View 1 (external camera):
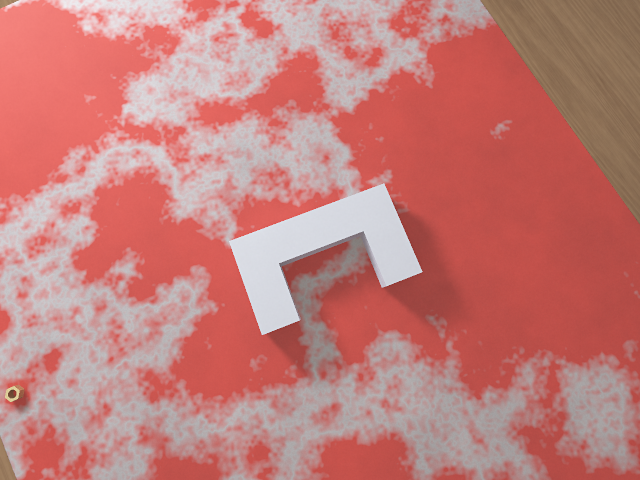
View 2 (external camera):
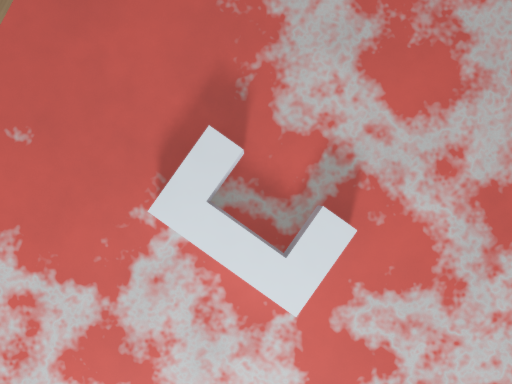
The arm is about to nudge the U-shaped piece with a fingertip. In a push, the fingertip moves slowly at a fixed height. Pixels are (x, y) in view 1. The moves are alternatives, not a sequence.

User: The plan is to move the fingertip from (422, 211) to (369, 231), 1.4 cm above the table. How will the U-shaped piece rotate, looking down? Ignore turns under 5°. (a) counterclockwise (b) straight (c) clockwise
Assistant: b

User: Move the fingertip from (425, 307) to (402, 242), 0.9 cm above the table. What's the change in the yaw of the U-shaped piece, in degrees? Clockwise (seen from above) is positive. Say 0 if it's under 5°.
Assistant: -20

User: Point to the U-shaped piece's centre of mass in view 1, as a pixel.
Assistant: (321, 249)

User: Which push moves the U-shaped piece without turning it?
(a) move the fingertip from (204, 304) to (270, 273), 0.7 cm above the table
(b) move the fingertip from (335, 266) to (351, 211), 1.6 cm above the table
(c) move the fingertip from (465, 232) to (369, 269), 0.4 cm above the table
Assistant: (a)

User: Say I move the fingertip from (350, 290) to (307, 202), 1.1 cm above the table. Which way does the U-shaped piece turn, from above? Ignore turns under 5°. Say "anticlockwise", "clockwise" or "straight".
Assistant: anticlockwise

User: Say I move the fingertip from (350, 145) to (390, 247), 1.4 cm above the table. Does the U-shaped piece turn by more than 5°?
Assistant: Yes

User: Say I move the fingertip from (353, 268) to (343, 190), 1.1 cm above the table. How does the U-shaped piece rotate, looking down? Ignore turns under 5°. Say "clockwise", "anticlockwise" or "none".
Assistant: anticlockwise

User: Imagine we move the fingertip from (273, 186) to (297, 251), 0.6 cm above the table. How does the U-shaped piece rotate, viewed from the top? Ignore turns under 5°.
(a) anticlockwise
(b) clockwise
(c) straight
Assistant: a

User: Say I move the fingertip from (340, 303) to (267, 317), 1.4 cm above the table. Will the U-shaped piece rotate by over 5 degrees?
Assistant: Yes.

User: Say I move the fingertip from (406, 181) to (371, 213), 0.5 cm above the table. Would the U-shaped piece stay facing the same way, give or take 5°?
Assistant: Yes.
